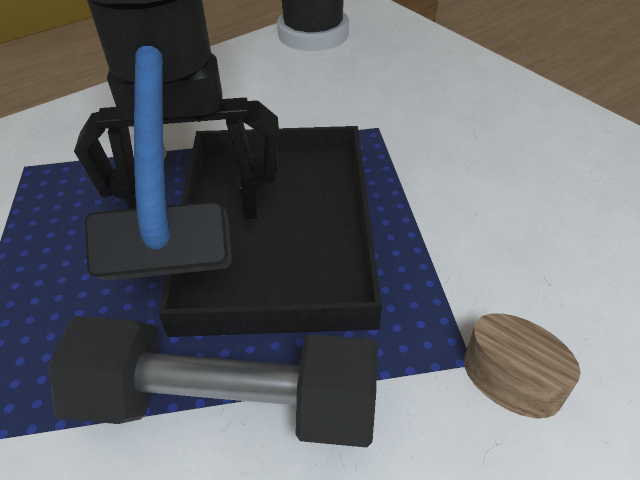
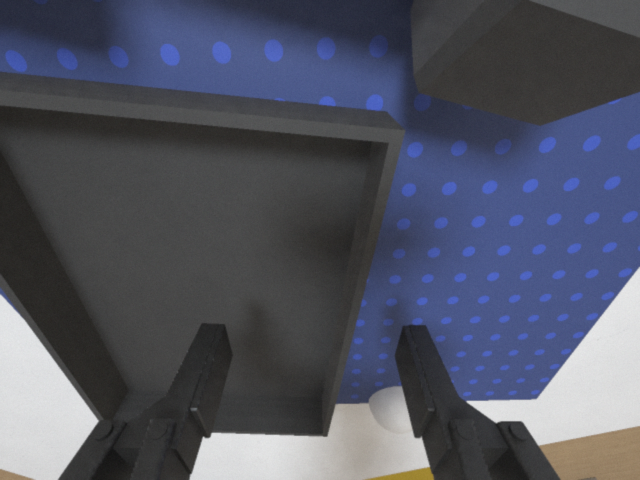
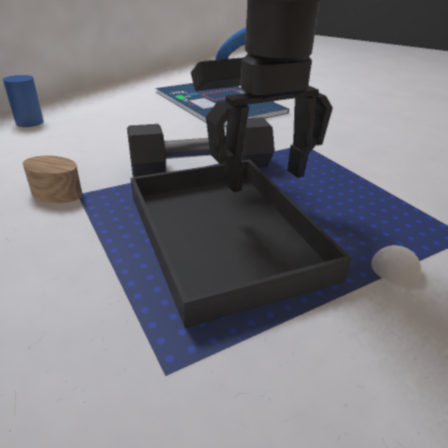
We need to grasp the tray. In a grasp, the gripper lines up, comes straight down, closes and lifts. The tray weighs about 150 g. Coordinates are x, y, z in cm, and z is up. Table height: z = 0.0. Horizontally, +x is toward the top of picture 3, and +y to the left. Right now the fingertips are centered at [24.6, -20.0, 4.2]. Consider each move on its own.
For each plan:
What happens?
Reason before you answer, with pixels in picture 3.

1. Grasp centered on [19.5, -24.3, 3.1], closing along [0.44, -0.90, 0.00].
Open fingertips: [283, 224] and [340, 208]
Their height above the table: 3.1 cm
Way in: clear.
Between the pads: nothing. They close 0.3 cm short of it.
Answer: The fingers miss it, and close on air.

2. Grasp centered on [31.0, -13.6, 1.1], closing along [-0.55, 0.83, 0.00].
Open fingertips: [184, 183] and [231, 170]
Their height above the table: 1.1 cm
Way in: a finger hits the tray at [181, 170].
Answer: A finger hits the tray on the way in.
